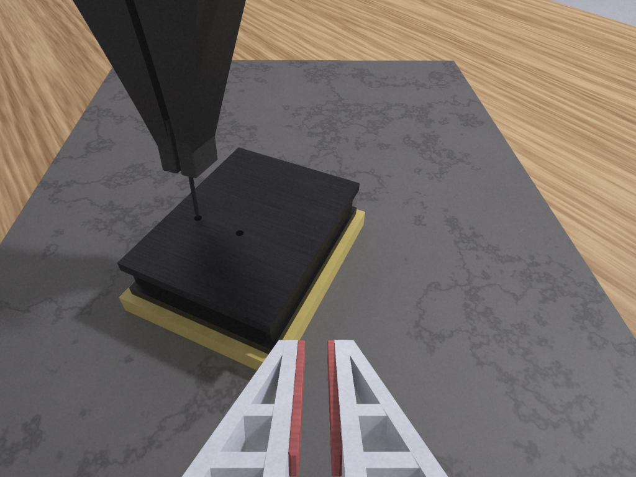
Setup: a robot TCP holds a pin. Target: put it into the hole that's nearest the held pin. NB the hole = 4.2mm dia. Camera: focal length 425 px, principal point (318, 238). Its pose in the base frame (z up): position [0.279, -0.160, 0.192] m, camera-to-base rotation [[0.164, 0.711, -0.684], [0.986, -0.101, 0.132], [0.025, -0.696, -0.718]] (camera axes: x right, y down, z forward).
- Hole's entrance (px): (197, 218)
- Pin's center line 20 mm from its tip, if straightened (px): (190, 188)

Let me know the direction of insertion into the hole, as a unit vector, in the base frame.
[0.00, 0.00, -1.00]

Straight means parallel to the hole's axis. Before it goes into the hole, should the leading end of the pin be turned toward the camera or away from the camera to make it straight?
away

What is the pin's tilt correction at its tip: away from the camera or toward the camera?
The tip needs 5.5° away from the camera.
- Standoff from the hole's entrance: 0 mm
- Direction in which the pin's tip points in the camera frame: [-0.04, 0.77, 0.64]
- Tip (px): (197, 217)
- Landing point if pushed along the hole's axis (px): (197, 218)

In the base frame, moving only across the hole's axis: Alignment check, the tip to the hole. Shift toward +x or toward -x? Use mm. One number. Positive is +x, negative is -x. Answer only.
0
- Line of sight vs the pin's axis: 53.9°

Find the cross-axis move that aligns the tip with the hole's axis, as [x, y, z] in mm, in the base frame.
[0.0, 0.0, 0.0]
